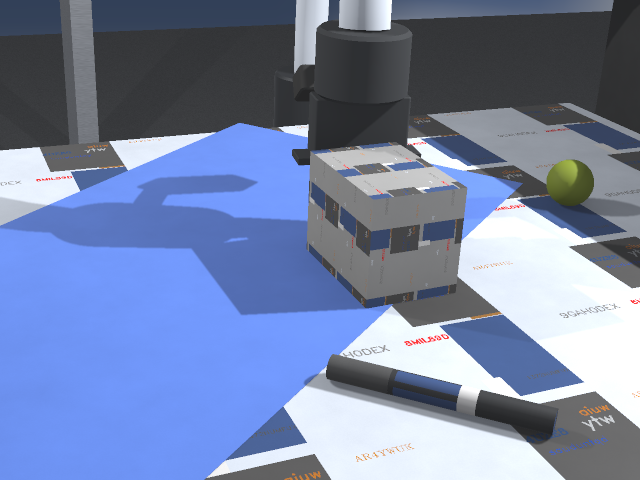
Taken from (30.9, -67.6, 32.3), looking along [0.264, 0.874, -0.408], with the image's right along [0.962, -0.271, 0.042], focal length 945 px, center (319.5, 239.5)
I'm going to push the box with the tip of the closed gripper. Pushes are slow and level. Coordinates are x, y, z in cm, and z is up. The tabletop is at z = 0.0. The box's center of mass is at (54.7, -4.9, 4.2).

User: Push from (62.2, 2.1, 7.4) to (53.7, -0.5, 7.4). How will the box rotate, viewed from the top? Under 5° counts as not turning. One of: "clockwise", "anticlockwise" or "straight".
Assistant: anticlockwise
